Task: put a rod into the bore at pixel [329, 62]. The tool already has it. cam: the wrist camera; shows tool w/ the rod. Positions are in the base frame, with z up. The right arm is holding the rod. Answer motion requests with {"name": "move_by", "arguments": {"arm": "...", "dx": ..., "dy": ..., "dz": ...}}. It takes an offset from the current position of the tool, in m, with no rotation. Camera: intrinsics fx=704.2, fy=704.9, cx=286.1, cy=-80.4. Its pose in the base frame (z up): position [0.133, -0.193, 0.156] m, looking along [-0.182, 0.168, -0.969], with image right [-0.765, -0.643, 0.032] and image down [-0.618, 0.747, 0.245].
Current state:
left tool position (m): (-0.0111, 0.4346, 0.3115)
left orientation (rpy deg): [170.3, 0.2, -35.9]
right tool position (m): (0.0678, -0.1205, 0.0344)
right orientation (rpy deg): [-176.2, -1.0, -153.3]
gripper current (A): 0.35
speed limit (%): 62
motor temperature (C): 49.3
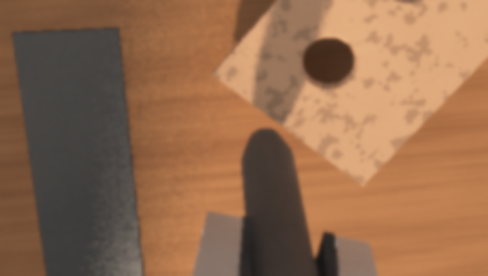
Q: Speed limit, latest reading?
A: 62%
